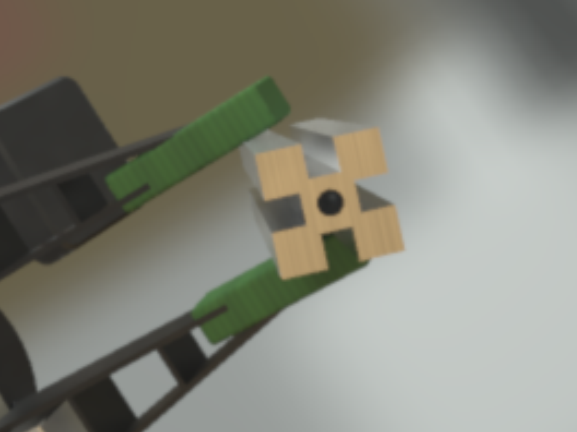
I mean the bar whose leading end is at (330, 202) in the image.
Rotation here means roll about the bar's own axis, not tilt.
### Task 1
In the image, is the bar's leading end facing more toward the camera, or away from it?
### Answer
Toward

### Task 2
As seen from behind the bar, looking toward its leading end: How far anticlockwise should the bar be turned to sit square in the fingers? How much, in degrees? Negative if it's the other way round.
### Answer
-20
